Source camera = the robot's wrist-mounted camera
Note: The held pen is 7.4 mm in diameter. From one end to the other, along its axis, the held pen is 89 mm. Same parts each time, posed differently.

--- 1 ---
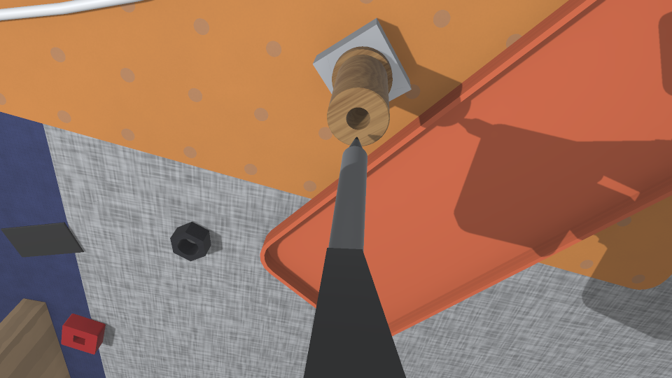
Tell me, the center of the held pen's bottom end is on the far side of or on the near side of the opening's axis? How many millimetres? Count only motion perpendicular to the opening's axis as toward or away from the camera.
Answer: Far side, 4.3 mm

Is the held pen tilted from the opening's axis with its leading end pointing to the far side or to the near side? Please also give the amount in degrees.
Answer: Far side, 0.6°

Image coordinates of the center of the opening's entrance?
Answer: (358, 118)

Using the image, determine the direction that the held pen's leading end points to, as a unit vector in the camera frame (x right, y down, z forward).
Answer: [0.08, -0.53, 0.84]

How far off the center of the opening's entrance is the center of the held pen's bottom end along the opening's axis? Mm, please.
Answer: 5.5 mm

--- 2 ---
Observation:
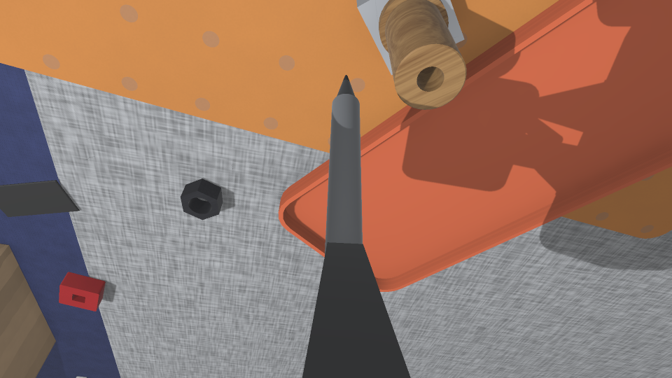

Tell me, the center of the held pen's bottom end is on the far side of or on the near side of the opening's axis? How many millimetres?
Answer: Near side, 6.7 mm

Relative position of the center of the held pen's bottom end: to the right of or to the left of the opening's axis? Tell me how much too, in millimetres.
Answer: Left, 23.6 mm

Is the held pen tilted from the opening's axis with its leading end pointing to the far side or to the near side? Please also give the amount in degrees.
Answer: Near side, 7.2°

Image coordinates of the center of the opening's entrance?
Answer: (430, 79)

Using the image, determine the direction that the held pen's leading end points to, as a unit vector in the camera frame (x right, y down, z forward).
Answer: [0.02, -0.76, 0.65]

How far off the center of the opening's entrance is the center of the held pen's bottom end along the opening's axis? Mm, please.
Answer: 0.2 mm
